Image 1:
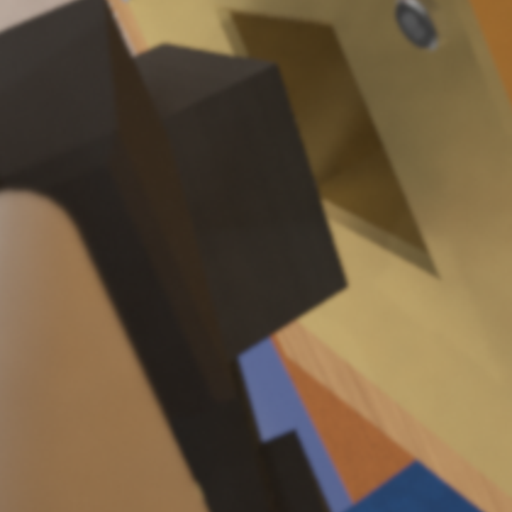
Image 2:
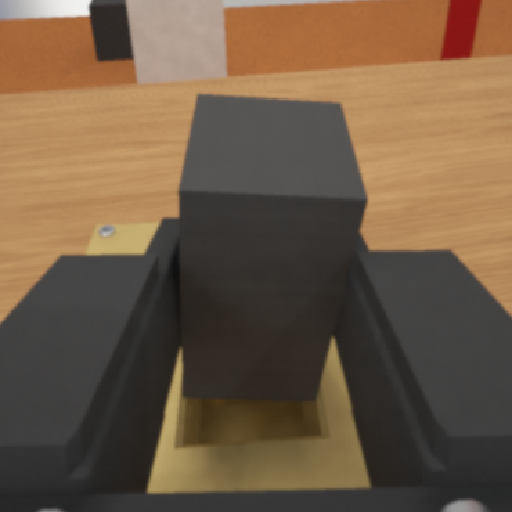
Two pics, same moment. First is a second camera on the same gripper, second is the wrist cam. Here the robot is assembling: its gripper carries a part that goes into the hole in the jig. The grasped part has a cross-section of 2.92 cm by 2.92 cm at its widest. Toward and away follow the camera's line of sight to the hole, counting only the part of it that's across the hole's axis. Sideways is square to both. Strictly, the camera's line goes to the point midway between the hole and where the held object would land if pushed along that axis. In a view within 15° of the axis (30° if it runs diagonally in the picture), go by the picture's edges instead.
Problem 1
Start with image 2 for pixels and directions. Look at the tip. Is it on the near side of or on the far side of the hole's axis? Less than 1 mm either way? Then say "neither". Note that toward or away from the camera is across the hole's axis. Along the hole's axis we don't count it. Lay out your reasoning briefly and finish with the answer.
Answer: Image 2: tip at [250, 339], hole at [250, 373]
Image 1: tip at [249, 151], hole at [312, 126]
Let g be the gap along the axis, d the offset away from image 2's camera, and s the offset to the right in image 2
s ≈ 0.3 mm
In image 2 it looks 7.2 mm out along the axis: 0.59 g + 0.81 d = 7.2
In image 1 it looks 8.8 mm out along the axis: 0.94 g + 0.32 d - 0.14 s = 8.8
Solving: g = 8.5 mm, d = 2.7 mm
So: Far side

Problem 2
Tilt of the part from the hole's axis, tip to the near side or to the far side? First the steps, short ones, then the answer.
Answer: If it were straight, the part would be seen about 39° from end-on
It's seen about 33° from end-on
Its tail end leans 39 - 33 = 6° to the near side, so its tip points to the far side
So: Far side

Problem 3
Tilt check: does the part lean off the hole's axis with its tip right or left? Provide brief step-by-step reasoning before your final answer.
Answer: Tip at [250, 339]
50 mm back along its center line: [267, 181]
If it were straight, that would be at [243, 164]
The difference has a component of 22.4 px right
At about 5.2 px/mm, that's 22.4 / 5.2 = 4.3 mm
Its tail end leans asin(4.3 / 50) = 5° that way, so its tip points left
So: Left

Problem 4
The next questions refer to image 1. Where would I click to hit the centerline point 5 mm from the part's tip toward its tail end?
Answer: [218, 167]

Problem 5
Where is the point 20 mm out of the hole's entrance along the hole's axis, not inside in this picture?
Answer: [184, 202]

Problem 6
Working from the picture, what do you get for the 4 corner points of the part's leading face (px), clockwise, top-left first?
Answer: [165, 40], [279, 61], [351, 286], [226, 219]

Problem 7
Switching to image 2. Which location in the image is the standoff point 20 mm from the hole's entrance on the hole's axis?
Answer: [247, 315]

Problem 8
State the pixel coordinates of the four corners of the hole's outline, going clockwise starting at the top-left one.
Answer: [191, 325], [304, 319], [322, 431], [181, 441]

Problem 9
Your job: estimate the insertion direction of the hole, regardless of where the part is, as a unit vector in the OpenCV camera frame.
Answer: [0.01, 0.89, 0.46]

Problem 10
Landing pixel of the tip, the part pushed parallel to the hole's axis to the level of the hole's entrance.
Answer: [251, 363]

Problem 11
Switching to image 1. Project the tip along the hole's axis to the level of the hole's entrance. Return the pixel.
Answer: [301, 120]
